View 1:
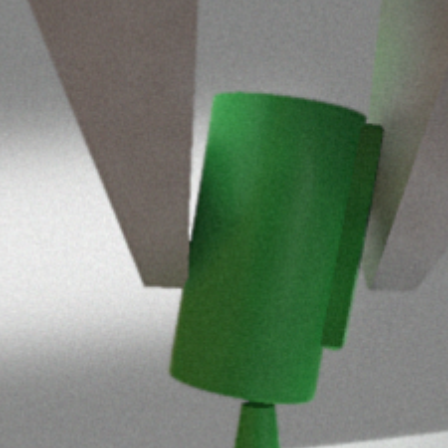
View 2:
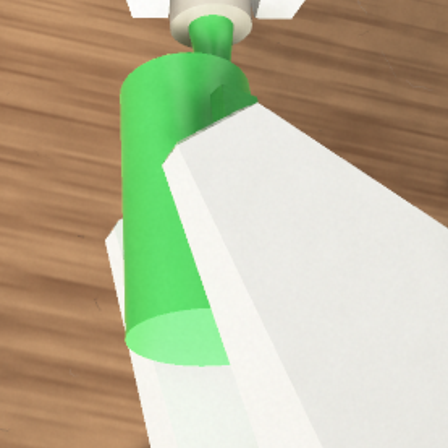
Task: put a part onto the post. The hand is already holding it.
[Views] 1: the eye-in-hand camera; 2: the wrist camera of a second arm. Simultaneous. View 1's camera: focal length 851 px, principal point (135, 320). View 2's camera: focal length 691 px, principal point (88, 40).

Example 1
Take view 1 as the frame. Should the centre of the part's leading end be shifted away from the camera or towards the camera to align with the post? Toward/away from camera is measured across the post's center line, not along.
Towards
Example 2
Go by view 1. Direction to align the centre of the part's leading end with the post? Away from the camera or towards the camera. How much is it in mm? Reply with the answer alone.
Towards, 4 mm
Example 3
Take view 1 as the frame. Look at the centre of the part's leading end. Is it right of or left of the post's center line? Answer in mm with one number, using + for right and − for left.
-2
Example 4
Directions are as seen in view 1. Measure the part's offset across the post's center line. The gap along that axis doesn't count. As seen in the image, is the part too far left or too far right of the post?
Too far left
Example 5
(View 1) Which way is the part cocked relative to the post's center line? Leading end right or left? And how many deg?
Left, 8°
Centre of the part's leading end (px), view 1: (240, 385)
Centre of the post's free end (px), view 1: (258, 404)
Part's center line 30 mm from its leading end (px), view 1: (282, 144)
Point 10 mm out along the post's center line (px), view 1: (260, 322)
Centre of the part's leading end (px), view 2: (184, 93)
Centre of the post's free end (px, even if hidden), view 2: (214, 81)
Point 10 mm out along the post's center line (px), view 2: (219, 145)
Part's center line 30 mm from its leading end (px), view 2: (204, 300)
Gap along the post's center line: 1 mm
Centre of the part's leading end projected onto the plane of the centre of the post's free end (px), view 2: (183, 84)
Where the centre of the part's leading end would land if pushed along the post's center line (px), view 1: (240, 396)
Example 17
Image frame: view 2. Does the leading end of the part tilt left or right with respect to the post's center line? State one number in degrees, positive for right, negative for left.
-3
